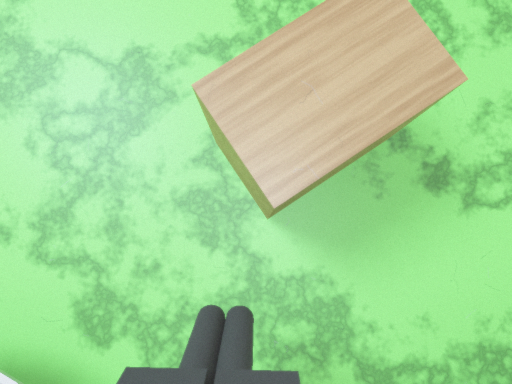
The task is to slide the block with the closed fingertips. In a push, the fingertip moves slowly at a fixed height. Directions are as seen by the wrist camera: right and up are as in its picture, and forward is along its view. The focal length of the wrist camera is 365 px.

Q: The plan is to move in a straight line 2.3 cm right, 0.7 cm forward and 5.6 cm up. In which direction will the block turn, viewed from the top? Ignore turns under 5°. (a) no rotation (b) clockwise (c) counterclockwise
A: a

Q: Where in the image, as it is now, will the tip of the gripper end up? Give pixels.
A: (291, 174)

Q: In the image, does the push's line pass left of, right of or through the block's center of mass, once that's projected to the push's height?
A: Through it

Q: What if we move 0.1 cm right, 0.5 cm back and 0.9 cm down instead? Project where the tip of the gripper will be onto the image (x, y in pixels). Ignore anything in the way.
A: (226, 367)

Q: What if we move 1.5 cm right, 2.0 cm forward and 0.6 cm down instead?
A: (266, 332)
